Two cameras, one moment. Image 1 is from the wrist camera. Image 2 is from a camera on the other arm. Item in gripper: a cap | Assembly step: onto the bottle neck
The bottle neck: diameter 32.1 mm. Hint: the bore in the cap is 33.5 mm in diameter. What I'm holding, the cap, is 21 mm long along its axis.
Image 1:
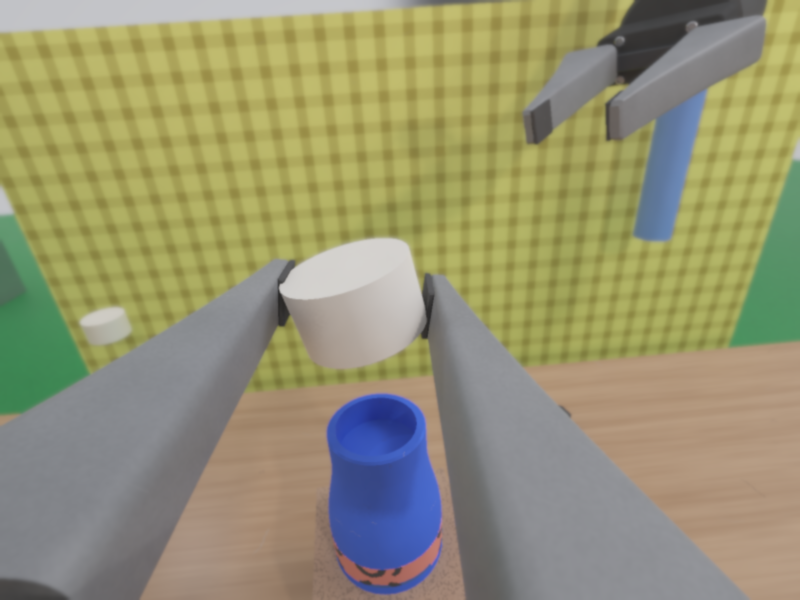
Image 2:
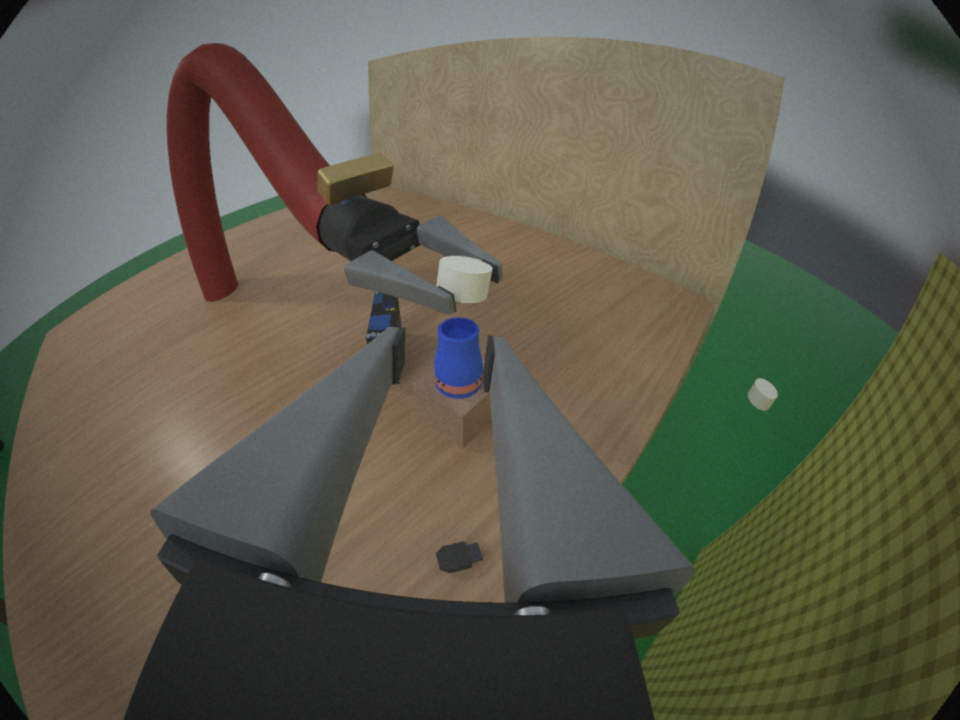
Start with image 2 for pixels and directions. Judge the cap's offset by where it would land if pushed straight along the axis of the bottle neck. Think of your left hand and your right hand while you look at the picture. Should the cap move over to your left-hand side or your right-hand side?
It should move over to the left-hand side.

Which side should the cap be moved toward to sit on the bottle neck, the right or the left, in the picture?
left

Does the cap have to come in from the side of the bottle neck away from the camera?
No

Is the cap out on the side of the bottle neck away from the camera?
No

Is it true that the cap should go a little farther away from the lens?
Yes

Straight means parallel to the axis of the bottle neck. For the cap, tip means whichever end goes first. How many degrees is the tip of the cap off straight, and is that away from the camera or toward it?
8°, toward the camera

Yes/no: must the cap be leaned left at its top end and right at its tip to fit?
yes

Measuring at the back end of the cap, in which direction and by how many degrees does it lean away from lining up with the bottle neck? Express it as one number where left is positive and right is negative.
-8°

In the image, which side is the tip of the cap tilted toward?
Left
